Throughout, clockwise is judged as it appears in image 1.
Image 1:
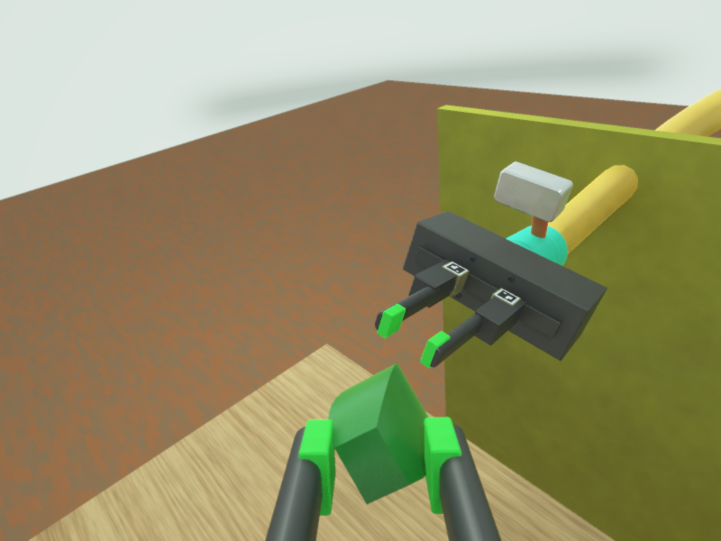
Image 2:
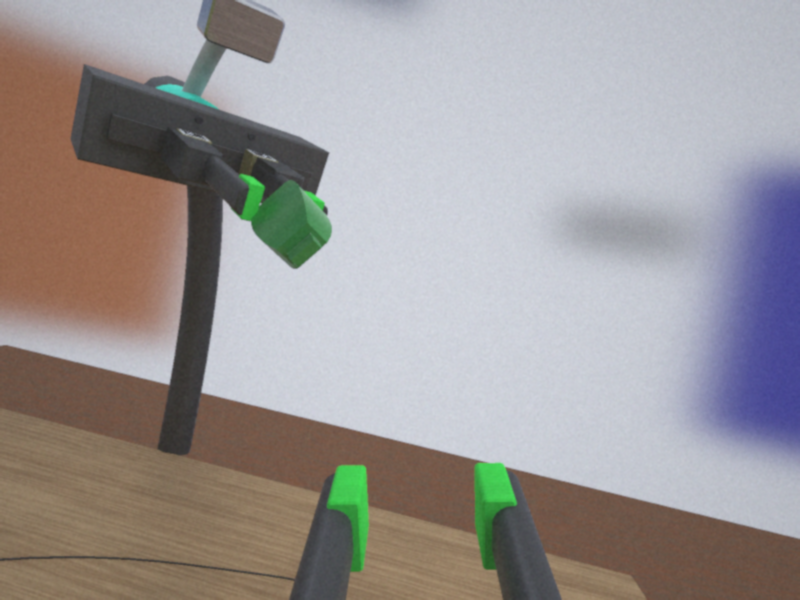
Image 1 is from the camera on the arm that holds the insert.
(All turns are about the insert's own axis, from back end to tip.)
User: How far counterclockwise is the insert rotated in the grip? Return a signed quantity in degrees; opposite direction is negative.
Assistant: 28.8
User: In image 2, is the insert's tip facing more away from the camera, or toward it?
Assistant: toward
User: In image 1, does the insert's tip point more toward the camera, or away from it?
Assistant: away
